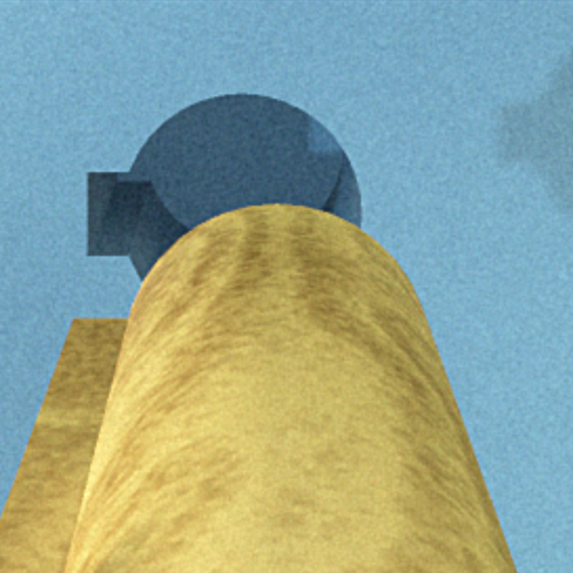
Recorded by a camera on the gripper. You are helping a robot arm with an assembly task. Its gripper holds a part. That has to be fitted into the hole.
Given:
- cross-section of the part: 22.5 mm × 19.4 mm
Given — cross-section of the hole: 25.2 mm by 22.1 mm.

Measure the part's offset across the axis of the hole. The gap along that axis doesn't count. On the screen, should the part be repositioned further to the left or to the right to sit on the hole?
It should be repositioned further to the left.
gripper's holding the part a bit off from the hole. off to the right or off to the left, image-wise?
to the right
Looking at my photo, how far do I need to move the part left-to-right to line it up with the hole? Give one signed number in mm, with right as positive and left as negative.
-2.6 mm
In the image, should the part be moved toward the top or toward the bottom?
Bottom
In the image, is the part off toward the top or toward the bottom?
Top
